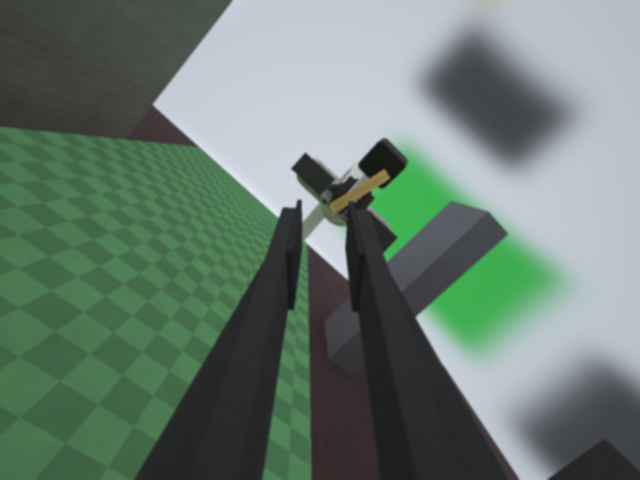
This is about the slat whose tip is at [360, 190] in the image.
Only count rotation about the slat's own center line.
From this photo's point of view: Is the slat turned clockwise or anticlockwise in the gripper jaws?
Clockwise
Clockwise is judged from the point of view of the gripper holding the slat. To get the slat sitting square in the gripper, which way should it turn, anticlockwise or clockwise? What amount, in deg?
15 degrees clockwise
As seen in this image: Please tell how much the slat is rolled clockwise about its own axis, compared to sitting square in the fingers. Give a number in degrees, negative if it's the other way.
15
